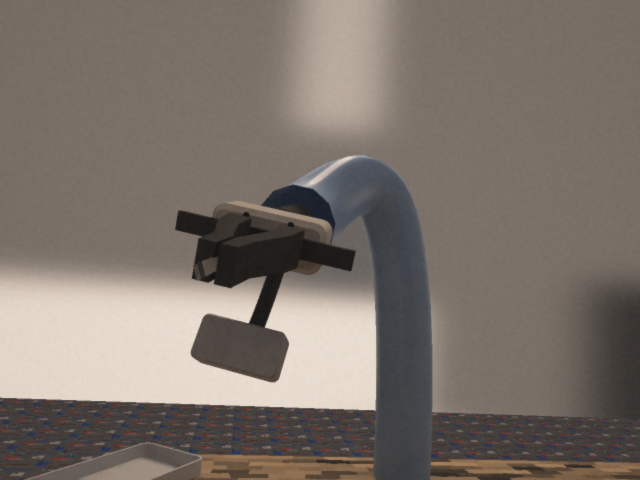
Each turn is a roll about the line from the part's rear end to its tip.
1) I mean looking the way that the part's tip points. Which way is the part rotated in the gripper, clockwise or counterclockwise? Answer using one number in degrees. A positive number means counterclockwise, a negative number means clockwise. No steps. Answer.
-25
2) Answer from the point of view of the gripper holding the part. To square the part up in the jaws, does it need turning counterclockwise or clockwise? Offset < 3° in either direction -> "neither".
Counterclockwise
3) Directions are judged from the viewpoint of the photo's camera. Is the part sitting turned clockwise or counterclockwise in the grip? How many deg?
25° counterclockwise
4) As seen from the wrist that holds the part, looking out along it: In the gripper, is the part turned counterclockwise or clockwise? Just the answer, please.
Clockwise
